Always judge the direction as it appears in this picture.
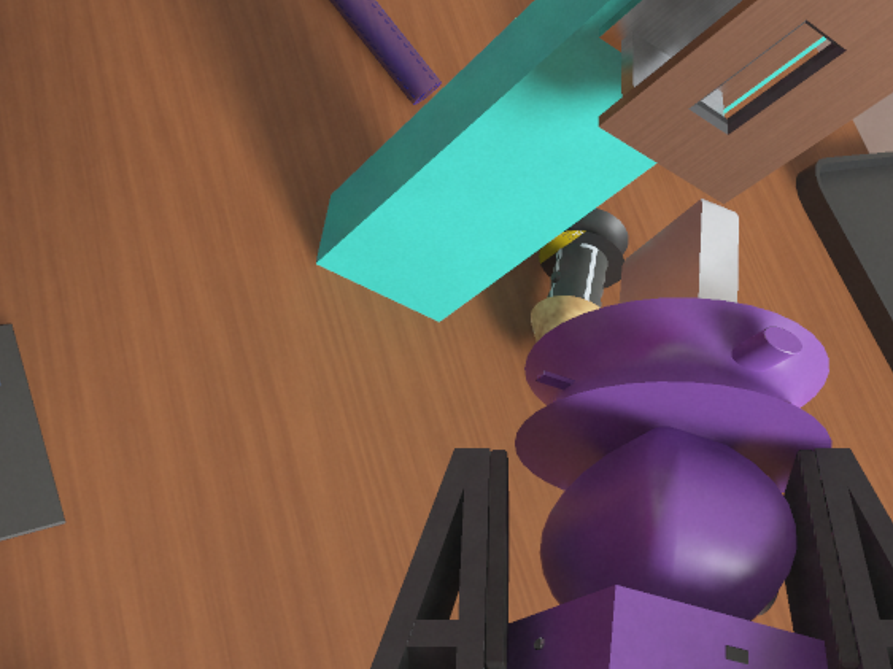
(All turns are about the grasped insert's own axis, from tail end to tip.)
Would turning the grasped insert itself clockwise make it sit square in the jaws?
No

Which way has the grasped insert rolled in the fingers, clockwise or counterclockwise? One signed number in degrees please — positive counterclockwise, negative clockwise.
-27

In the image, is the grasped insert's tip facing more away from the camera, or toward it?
Away
